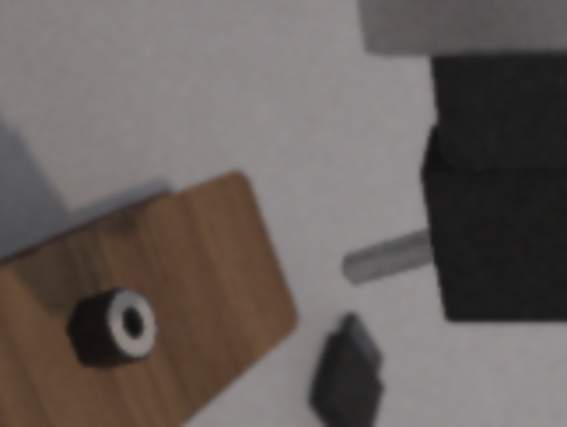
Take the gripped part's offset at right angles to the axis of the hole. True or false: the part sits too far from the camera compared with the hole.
False
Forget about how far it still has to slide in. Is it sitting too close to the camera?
Yes
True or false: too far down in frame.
True
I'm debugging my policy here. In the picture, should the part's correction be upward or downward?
Upward
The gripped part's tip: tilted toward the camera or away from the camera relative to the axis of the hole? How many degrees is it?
Away, 2.6°
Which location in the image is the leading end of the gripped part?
(348, 270)
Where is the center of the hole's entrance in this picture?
(132, 323)
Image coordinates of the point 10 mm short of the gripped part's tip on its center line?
(422, 248)
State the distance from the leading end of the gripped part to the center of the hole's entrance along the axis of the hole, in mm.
37.2 mm
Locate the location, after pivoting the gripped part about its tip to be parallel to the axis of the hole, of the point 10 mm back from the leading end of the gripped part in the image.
(424, 249)
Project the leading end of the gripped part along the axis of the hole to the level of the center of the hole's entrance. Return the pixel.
(125, 334)
